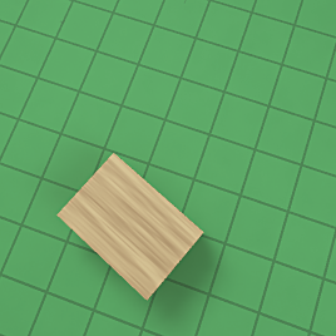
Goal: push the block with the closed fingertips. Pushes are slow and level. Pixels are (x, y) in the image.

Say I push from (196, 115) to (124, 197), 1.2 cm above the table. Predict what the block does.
It slides, and turns counterclockwise by about 15° (seen from above).
